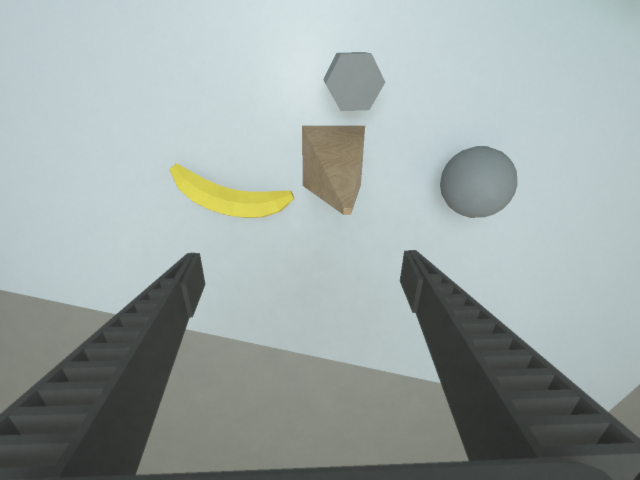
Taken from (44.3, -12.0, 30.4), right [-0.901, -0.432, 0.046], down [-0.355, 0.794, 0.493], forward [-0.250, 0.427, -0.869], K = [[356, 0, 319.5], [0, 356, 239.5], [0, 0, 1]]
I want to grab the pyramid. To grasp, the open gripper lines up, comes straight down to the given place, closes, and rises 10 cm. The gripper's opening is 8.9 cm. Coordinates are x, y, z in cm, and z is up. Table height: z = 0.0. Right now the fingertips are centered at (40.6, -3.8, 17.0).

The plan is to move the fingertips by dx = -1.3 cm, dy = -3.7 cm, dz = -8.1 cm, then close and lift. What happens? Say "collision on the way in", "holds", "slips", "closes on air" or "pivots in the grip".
closes on air

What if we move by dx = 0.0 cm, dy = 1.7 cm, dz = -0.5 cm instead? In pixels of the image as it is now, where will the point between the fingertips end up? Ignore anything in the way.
(288, 287)

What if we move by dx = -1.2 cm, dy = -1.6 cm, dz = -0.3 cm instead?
(341, 245)
